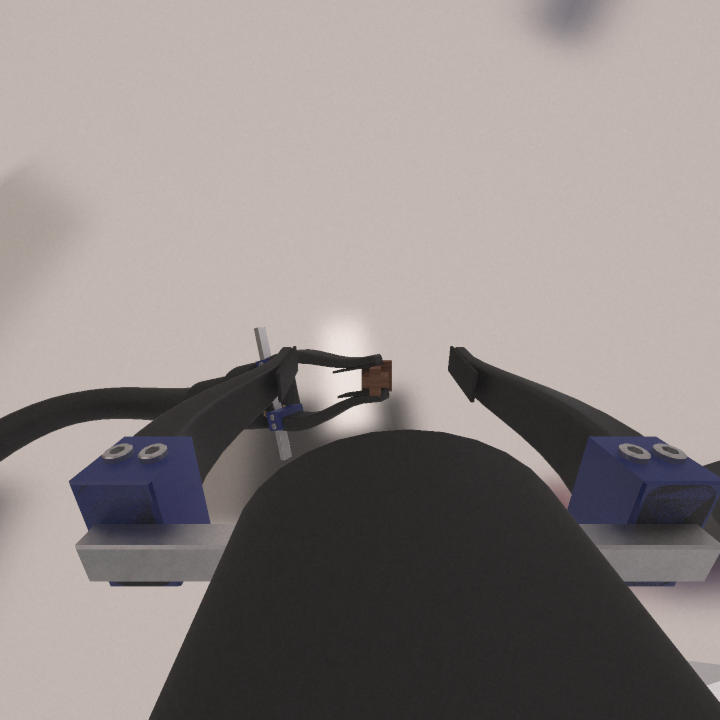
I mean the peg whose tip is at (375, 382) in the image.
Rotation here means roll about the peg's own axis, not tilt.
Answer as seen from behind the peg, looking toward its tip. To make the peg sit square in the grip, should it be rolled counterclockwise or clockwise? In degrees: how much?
clockwise, 11°

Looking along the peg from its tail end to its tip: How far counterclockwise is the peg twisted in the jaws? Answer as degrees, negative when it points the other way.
11

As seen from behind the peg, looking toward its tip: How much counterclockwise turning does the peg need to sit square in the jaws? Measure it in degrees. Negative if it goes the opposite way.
-11

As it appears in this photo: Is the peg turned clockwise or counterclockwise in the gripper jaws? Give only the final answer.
clockwise
